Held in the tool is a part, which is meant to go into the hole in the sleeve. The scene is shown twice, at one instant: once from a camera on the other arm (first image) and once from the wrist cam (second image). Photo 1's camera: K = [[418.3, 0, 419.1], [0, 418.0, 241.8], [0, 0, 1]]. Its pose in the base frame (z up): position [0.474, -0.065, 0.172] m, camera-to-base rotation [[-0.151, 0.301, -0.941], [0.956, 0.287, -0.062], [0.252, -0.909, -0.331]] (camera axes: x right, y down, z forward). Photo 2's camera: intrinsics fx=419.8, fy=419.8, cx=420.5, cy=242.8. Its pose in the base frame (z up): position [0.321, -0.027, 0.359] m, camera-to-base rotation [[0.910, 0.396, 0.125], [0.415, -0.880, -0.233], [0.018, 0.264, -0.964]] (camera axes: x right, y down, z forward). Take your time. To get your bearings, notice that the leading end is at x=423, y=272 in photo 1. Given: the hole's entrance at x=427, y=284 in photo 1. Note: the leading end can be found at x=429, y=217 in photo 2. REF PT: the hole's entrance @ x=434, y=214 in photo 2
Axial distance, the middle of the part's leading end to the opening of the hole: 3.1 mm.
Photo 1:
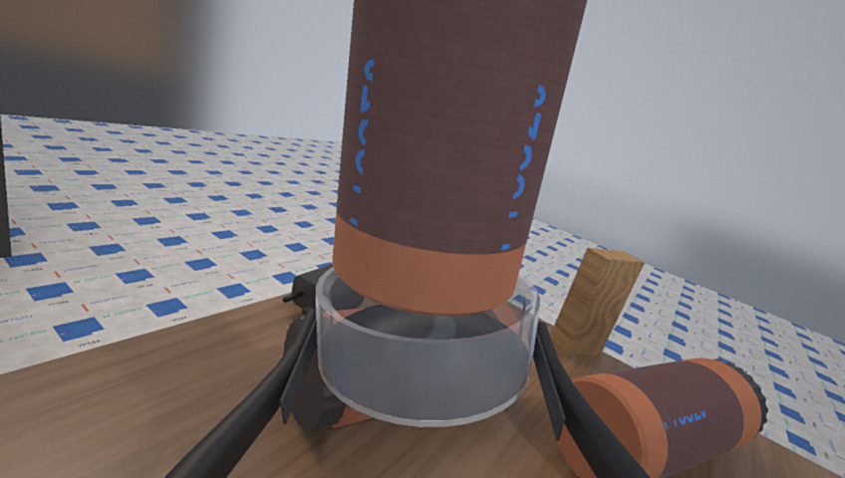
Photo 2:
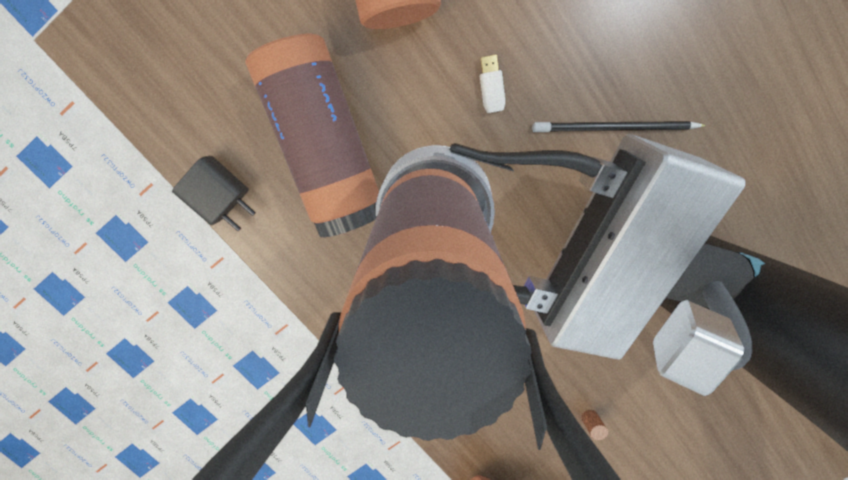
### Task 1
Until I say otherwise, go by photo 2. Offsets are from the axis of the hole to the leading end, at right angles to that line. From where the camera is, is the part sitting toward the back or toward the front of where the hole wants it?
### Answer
back
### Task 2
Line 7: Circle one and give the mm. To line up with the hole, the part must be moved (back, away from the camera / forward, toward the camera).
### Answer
Forward, toward the camera, 1.1 mm
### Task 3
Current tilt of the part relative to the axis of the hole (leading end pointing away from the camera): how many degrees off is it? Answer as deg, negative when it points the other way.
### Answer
+6
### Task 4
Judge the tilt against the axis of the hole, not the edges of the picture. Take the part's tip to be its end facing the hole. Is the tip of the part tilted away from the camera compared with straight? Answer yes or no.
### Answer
yes
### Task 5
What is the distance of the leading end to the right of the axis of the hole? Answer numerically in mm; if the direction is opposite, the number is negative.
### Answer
-2.5
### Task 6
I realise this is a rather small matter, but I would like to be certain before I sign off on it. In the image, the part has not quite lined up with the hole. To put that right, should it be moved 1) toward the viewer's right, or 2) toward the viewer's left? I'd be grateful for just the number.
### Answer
1
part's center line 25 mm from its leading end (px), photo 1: x=435, y=197
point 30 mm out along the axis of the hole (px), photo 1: x=432, y=191
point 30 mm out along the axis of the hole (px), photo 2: x=432, y=236
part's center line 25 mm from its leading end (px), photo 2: x=430, y=232
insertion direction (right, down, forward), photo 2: [0.07, -0.45, 0.89]
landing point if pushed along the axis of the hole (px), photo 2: x=430, y=215
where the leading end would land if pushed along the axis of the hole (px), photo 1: x=423, y=281
